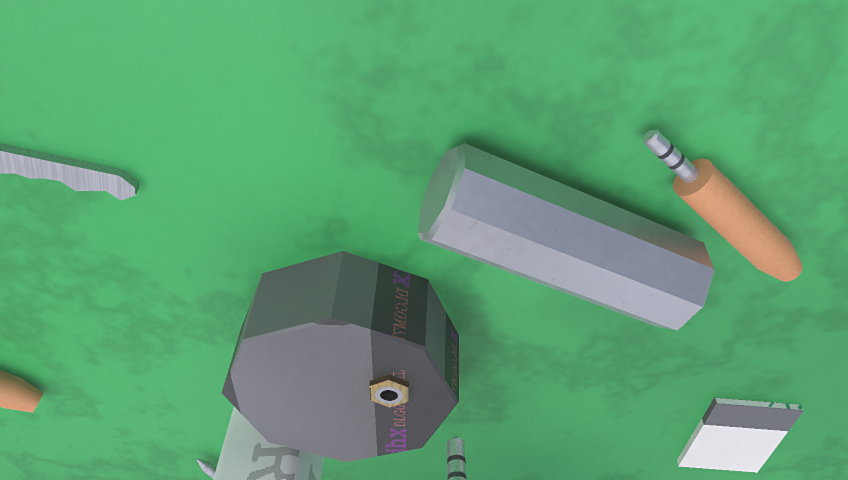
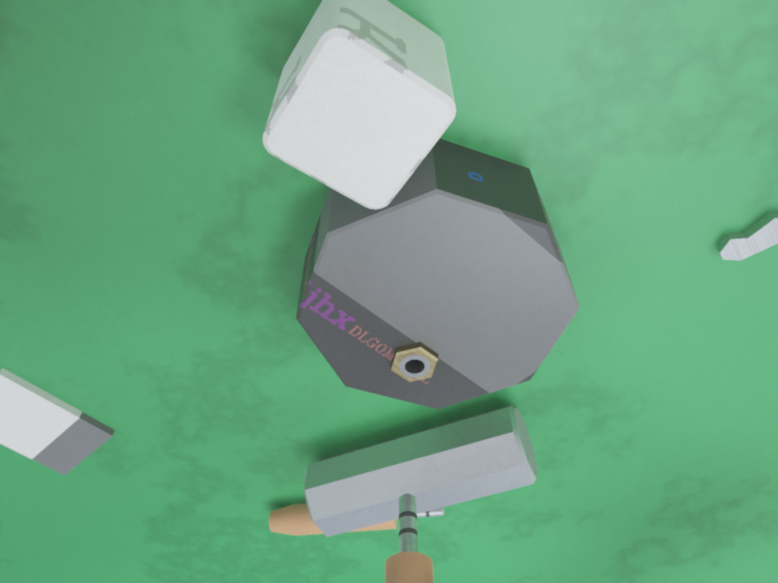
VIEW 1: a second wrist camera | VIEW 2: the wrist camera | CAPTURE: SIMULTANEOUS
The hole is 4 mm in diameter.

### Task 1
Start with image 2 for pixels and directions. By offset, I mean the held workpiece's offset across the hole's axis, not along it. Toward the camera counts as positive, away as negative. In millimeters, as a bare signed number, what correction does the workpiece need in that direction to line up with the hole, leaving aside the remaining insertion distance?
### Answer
18.1
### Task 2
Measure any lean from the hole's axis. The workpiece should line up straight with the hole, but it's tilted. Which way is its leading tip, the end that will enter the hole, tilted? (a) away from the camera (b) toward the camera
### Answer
b
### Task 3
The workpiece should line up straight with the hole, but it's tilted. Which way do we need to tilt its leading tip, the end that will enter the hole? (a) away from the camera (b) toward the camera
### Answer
a
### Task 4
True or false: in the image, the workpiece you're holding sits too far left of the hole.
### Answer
True
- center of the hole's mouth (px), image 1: (389, 395)
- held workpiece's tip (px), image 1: (455, 440)
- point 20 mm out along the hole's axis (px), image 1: (381, 476)
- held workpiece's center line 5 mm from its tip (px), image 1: (456, 463)
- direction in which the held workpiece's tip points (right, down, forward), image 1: [0.00, -0.65, 0.76]
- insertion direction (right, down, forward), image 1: [0.03, -0.67, 0.74]
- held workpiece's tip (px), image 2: (407, 497)
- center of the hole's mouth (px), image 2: (414, 366)
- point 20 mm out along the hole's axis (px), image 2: (418, 445)
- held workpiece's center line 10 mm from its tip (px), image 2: (408, 543)
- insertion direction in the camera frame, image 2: [0.00, -0.62, 0.78]
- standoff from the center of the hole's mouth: 18.0 mm
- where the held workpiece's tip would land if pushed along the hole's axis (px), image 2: (405, 426)
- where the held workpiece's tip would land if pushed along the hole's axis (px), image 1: (456, 366)
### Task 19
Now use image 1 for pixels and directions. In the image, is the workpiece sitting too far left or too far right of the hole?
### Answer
Right
